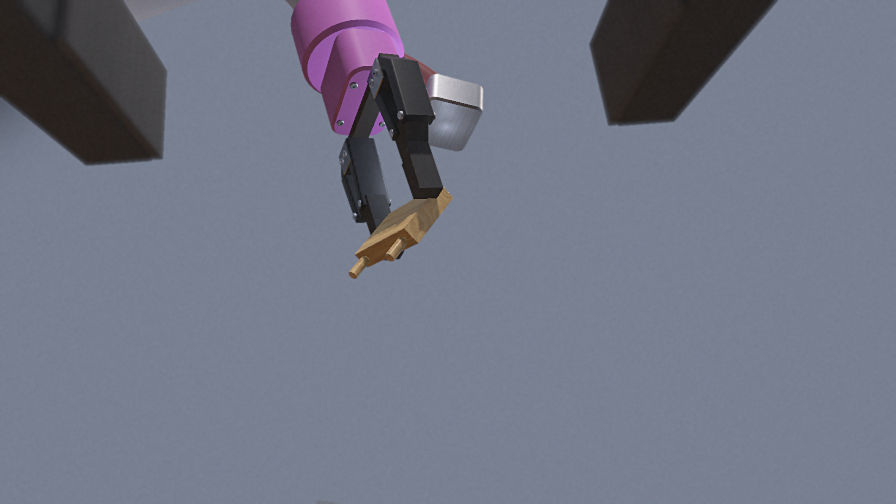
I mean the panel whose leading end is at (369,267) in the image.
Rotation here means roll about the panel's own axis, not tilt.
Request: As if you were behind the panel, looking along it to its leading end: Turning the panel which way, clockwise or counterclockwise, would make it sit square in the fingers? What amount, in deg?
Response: Clockwise, 19°

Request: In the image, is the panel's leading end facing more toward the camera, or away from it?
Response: Toward

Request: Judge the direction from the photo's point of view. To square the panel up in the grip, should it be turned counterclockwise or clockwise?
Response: Counterclockwise
